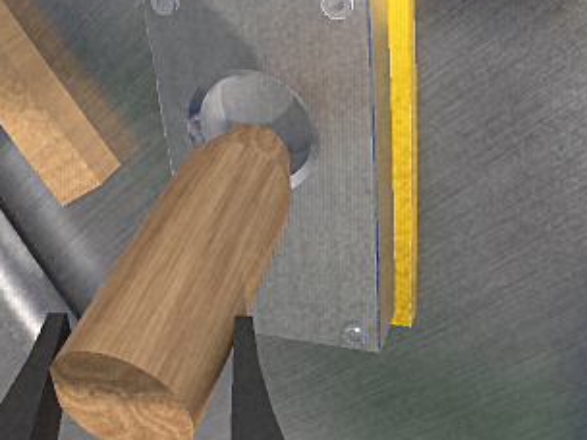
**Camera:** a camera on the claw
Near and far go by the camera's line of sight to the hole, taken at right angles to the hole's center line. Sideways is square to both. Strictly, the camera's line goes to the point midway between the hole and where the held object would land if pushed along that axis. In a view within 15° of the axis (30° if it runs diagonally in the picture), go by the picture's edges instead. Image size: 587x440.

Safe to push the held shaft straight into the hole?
No. Tilt the held shaft's tail end 5° left, pivoting on its leading end. Shift the held shaft 2.9 mm left and 2.1 mm to the far side. Then push it straight in.
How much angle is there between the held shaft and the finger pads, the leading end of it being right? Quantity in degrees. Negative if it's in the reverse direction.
17
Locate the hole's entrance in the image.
[251, 134]
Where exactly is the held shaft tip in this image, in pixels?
[255, 154]
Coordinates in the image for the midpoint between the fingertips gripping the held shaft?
[151, 329]
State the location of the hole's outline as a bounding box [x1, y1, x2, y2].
[195, 78, 309, 186]
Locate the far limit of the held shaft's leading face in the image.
[238, 175]
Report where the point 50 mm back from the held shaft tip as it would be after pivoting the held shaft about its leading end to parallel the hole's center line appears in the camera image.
[132, 323]
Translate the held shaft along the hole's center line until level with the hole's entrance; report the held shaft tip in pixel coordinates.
[268, 136]
